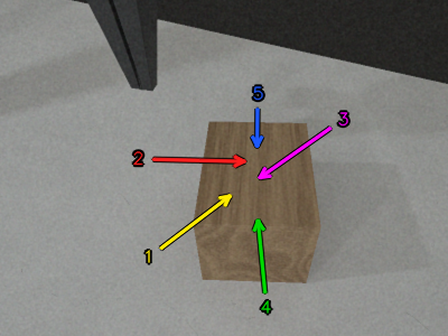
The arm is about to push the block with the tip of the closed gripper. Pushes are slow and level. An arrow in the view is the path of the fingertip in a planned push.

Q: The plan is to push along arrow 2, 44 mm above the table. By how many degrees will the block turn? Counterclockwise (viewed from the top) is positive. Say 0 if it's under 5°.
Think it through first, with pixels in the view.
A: The push goes from (153, 159) to (243, 161).
In the view, it goes mostly right.
The center of mass is at (255, 199). Projected to the push's height, it's at (256, 181).
The push's line passes above the center of mass.
Pushing right, above the center of mass, turns it clockwise.
Answer: -24
